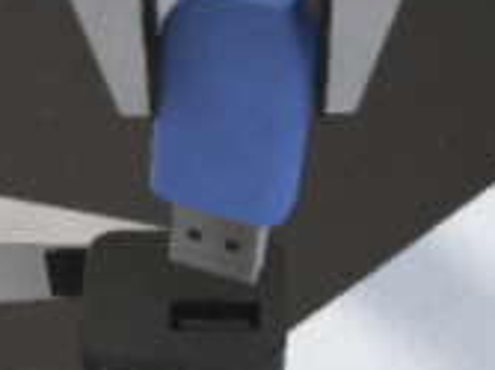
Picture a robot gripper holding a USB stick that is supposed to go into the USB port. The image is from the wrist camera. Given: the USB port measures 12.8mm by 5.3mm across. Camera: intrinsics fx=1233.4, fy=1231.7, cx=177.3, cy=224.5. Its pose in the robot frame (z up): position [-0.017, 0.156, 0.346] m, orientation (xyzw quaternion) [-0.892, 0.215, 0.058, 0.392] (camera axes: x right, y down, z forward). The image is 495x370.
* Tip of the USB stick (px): x=215, y=262
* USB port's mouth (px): x=214, y=315
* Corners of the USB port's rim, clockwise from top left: x=169, y=300, x=260, y=301, x=261, y=330, x=168, y=329
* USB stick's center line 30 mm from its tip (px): x=235, y=75
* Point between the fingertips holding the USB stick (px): x=237, y=91
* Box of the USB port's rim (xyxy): [168, 300, 261, 330]
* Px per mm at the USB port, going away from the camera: 5.5
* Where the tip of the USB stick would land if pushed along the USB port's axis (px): x=215, y=305
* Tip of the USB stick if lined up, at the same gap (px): x=215, y=272
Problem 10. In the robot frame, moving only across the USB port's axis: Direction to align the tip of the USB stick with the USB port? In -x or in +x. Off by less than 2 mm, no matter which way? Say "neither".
neither
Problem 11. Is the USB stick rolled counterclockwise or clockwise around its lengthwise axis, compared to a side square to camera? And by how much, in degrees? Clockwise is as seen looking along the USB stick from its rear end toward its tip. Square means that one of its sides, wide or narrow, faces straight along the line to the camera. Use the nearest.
Clockwise, 15°
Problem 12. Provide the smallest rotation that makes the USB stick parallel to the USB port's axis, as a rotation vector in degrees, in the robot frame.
[3, -6, -1]
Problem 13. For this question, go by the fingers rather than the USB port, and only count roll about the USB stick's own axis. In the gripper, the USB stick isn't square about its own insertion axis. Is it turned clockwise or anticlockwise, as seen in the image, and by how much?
clockwise, 19°
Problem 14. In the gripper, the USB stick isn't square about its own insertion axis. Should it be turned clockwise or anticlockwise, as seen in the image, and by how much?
anticlockwise, 19°
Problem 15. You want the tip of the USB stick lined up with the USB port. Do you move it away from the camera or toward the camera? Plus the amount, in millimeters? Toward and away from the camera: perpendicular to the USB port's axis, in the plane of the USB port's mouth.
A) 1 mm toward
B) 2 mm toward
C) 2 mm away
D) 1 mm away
B
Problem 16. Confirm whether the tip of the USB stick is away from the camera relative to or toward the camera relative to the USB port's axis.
Away
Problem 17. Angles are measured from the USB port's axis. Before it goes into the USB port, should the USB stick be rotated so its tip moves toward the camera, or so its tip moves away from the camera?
It should be rotated so its tip moves away from the camera.
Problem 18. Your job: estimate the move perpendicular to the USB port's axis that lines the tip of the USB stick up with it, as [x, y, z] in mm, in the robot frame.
[-0.7, -1.7, 0.0]
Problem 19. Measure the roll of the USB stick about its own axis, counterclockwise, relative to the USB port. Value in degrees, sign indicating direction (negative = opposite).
-19
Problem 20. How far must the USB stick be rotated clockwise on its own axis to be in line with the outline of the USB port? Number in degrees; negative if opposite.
-19
